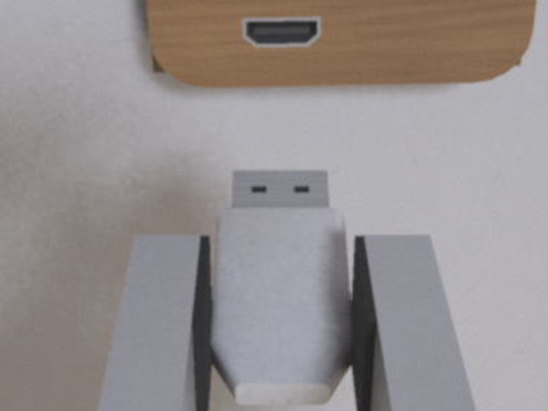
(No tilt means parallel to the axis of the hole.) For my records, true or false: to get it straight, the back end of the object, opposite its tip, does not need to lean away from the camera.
True
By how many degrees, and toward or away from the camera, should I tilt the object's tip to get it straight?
16 degrees, away from the camera.
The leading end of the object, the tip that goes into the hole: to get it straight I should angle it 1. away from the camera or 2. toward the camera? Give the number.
1
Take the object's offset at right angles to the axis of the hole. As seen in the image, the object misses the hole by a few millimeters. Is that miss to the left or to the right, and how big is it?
To the left, 1.1 mm
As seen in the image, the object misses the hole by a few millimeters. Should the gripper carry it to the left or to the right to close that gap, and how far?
To the right, 1.1 mm
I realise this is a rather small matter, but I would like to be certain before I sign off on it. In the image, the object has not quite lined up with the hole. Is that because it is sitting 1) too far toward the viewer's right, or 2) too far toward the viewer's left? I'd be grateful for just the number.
2
